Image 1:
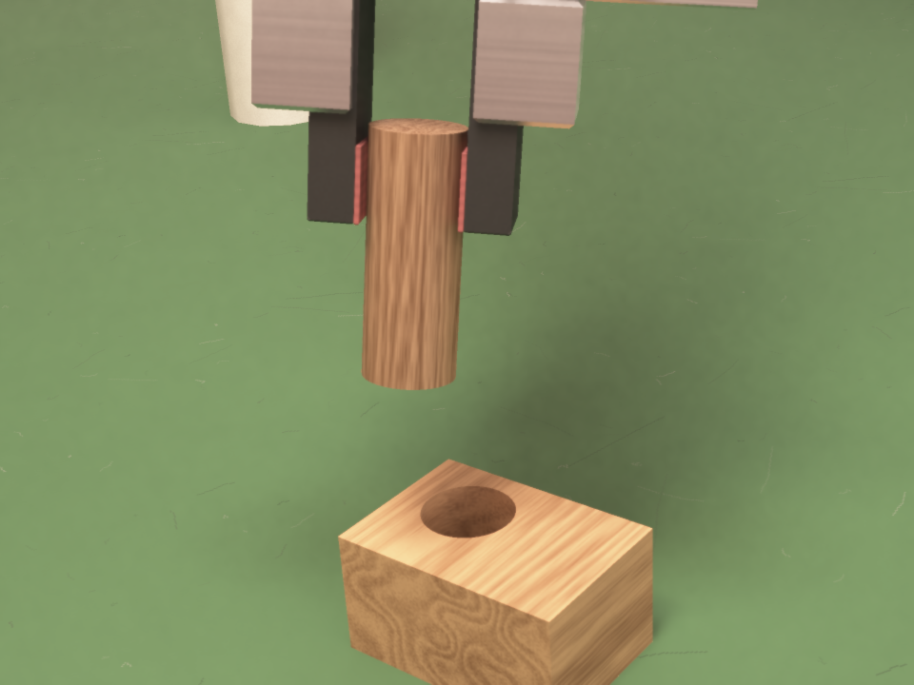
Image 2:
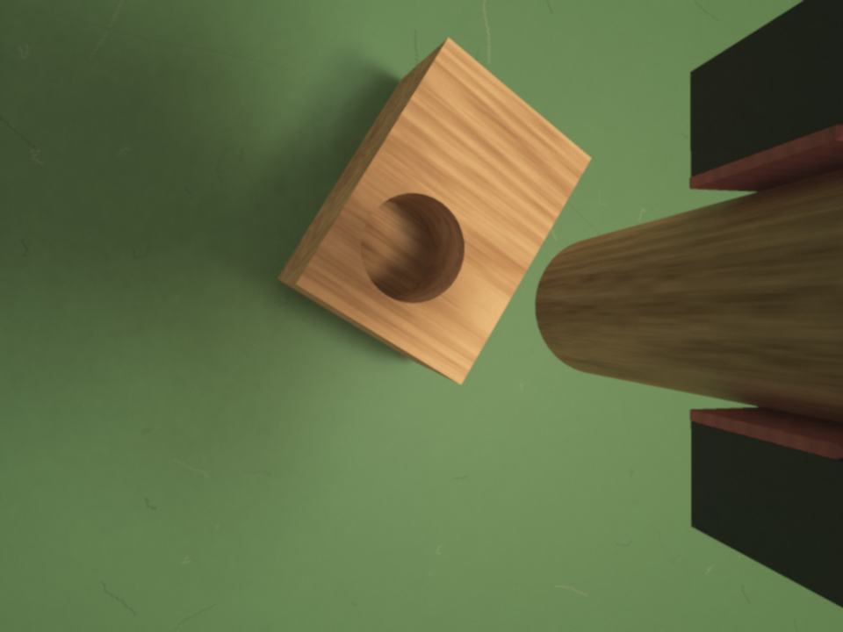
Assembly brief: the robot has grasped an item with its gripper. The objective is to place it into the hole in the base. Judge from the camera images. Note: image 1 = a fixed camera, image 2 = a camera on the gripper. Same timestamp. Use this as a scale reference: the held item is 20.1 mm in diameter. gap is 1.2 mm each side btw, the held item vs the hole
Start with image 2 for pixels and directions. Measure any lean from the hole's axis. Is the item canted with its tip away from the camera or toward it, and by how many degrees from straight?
Tip away from the camera, 9°
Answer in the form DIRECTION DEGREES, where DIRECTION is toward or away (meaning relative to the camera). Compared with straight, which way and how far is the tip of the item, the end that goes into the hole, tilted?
away 9
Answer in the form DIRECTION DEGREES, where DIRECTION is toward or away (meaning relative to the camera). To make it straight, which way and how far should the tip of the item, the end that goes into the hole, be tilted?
toward 9
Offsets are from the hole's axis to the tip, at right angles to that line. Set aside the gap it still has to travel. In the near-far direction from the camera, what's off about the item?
It's too far from the camera.
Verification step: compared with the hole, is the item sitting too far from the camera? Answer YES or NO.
YES
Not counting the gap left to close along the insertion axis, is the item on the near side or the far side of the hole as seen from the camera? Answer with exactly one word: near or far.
far
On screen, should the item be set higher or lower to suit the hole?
higher
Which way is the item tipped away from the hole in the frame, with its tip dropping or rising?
dropping
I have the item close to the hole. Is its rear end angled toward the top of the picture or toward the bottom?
Top
